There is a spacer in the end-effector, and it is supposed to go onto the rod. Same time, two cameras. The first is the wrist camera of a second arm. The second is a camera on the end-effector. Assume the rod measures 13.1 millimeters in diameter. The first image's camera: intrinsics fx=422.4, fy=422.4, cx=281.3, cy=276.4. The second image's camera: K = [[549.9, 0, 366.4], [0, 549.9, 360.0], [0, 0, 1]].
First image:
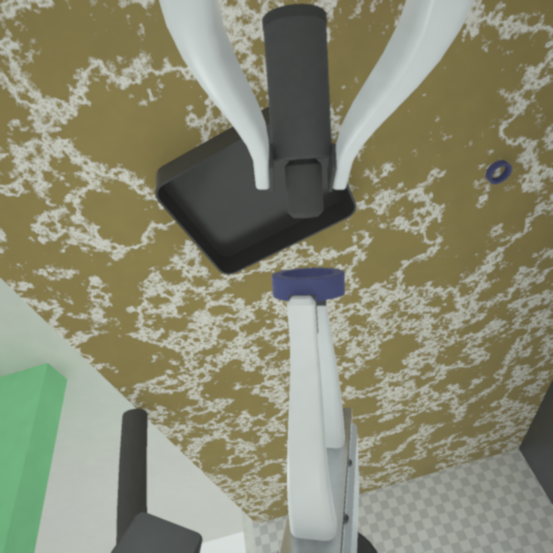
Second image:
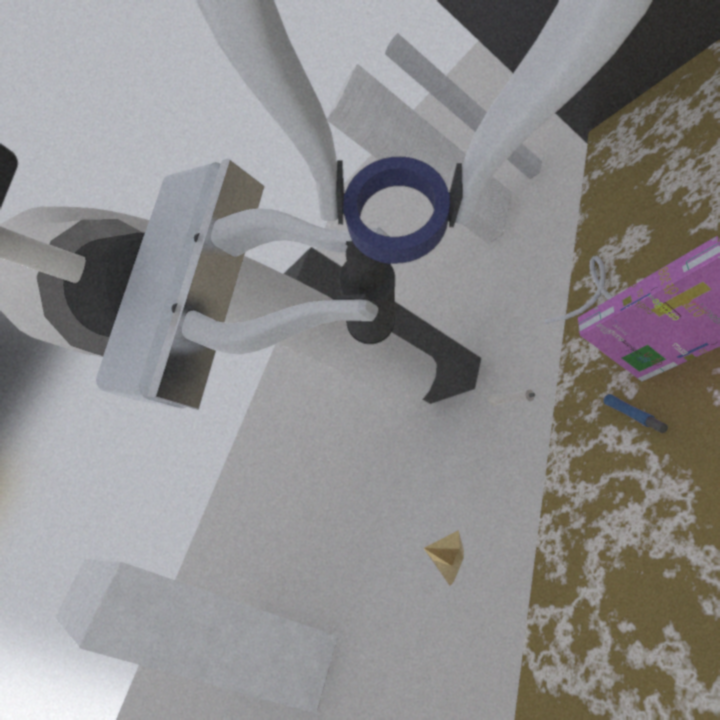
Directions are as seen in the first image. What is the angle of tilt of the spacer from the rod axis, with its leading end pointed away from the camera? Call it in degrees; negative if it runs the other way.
4

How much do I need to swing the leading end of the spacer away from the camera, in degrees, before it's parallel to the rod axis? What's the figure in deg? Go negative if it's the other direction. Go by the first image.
-4

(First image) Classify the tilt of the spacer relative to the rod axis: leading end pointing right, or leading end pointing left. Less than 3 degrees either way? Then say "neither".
neither

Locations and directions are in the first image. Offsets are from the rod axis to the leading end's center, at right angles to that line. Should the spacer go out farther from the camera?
No

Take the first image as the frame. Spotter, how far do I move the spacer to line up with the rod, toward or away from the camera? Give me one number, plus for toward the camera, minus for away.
+10.6 mm
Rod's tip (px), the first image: [306, 216]
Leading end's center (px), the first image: [307, 272]
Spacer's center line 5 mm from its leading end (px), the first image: [308, 285]
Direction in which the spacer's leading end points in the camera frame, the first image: [-0.06, -0.98, -0.17]
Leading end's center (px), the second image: [397, 218]
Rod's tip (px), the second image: [364, 250]
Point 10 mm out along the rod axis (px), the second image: [363, 235]
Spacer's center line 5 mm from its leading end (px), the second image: [396, 208]
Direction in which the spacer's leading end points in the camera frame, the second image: [0.10, 0.29, 0.95]
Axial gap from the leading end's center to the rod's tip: 23.4 mm
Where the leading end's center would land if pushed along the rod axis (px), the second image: [396, 256]
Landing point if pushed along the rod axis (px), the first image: [304, 214]

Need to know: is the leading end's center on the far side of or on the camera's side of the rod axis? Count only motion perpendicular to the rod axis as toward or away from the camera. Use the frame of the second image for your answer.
Camera's side

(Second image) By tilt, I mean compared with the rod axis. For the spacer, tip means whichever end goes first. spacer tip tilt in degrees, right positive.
4

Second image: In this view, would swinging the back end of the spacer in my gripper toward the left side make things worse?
Yes
